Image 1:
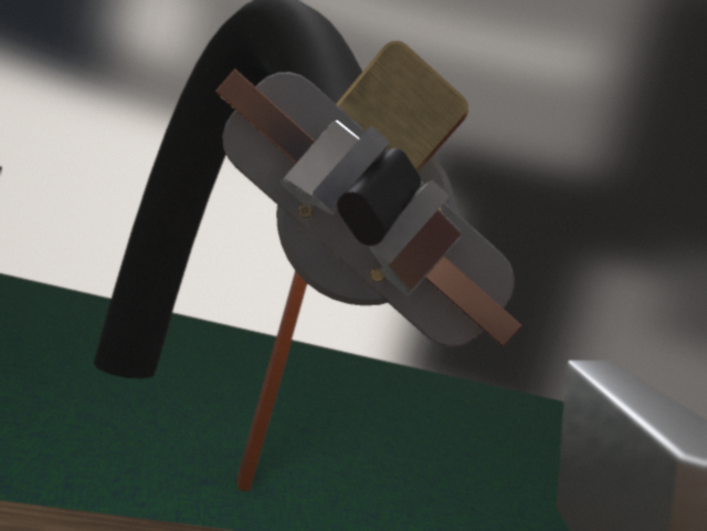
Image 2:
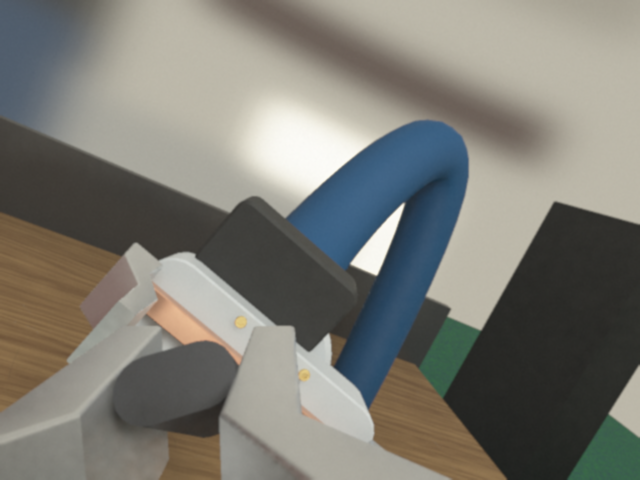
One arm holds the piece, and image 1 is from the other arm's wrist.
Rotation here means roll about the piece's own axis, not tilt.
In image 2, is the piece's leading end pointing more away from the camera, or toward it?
away
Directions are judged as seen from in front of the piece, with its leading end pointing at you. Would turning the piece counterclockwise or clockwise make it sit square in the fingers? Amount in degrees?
16.9° counterclockwise
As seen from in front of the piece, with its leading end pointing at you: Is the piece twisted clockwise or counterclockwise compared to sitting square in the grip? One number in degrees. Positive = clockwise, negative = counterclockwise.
16.9
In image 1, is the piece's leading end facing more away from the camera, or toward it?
toward
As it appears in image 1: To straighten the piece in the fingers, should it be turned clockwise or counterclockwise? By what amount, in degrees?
16.9° counterclockwise
